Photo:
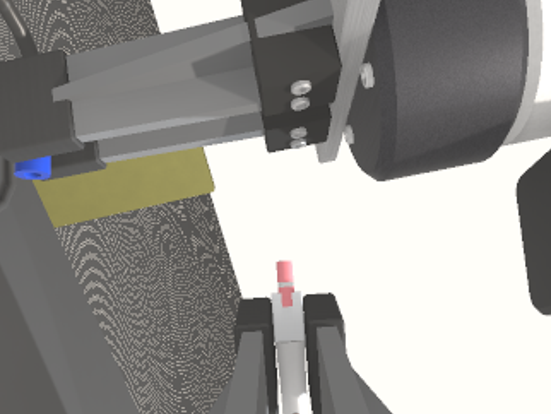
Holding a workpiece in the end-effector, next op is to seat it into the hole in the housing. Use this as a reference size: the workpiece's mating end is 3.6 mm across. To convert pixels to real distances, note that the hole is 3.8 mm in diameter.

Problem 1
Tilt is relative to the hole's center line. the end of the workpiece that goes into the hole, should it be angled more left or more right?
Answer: right
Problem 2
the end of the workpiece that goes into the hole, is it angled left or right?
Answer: left
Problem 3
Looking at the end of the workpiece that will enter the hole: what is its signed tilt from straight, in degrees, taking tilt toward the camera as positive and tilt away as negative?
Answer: 8°
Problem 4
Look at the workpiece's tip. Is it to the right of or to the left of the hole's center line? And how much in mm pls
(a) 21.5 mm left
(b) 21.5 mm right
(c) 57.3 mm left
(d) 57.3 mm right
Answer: d
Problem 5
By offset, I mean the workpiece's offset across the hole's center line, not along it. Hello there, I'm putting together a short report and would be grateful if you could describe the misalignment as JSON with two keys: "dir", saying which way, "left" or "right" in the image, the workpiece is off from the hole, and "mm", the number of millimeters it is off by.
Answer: {"dir": "right", "mm": 57.3}
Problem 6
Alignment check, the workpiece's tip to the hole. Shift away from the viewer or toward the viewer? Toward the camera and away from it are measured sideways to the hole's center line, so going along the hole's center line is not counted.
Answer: Away
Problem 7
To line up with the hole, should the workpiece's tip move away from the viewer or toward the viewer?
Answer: Away
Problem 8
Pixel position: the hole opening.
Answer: x=32, y=175
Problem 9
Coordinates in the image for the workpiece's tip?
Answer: x=284, y=261
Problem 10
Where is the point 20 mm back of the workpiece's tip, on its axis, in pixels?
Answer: x=290, y=349
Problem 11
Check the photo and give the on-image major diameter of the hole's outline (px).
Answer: 17
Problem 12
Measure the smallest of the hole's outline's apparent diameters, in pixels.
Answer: 5
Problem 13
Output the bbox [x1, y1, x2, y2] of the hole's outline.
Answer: [23, 172, 41, 177]
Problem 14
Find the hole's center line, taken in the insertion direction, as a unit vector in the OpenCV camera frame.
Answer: [-0.06, -0.98, 0.21]
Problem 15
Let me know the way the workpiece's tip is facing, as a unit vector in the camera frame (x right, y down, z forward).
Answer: [-0.07, -1.00, 0.07]
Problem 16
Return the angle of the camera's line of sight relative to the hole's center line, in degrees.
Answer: 73
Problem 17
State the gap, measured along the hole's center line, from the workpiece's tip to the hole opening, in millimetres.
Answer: 24.5
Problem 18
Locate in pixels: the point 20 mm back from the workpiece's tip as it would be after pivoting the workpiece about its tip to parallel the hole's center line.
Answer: x=290, y=350
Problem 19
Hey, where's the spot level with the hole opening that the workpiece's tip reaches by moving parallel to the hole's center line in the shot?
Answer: x=276, y=159
